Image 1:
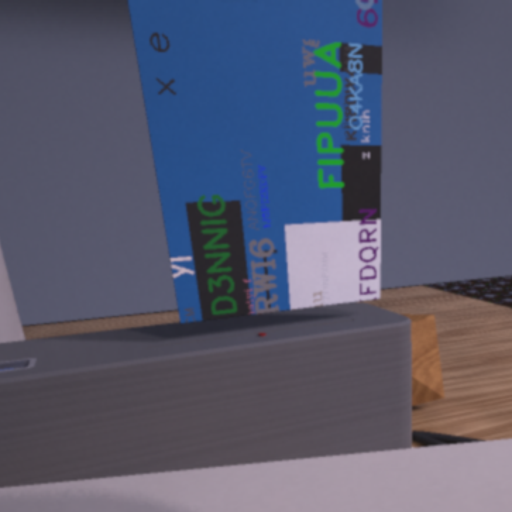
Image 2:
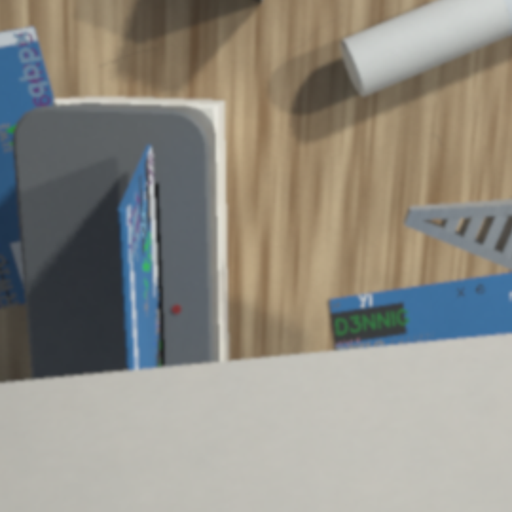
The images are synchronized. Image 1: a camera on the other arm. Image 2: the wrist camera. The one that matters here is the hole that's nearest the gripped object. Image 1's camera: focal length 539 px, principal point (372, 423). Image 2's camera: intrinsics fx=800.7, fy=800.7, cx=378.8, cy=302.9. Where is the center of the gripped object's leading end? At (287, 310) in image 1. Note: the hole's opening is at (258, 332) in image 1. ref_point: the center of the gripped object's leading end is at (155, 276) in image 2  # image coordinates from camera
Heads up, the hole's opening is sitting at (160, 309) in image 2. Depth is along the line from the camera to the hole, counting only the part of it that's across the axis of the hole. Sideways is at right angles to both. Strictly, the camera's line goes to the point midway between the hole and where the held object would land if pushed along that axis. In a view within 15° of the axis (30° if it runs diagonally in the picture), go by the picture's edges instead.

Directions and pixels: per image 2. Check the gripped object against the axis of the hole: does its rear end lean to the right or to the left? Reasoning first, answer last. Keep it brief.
Tip at (155, 276)
50 mm back along its center line: (147, 352)
If it were straight, that would be at (118, 351)
The difference has a component of 26.4 px to the right
At about 6.9 px/mm, that's 26.4 / 6.9 = 3.8 mm
Its rear end leans asin(3.8 / 50) = 4° that way, so its tip points to the left
Answer: right

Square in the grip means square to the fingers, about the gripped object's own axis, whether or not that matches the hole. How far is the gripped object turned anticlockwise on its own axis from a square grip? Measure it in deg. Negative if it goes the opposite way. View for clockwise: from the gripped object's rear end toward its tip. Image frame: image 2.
-6

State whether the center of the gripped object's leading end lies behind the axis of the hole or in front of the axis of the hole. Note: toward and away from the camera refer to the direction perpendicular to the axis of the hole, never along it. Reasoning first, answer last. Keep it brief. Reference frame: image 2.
Image 2: tip at (155, 276), hole at (160, 309)
Image 1: tip at (287, 310), hole at (258, 332)
Let g be the gap along the axis, d the offset away from image 2's camera, and s the offset to the right in image 2
s ≈ -3.6 mm
In image 2 it looks -6.0 mm out along the axis: 0.28 g + 0.96 d + 0.03 s = -6.0
In image 1 it looks 5.2 mm out along the axis: 0.98 g + 0.04 d - 0.21 s = 5.2
Solving: g = 4.8 mm, d = -7.6 mm
Answer: in front
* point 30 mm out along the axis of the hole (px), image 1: (244, 207)
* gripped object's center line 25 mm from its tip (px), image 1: (280, 207)
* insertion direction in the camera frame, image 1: [0.03, 0.92, 0.38]
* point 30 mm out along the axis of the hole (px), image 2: (142, 352)
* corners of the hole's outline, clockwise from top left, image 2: (152, 187), (159, 187), (167, 421), (161, 421)
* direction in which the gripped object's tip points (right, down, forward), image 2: [-0.24, -0.26, 0.94]
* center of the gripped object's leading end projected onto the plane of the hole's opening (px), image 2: (157, 271)
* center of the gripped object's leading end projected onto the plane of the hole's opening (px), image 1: (289, 328)
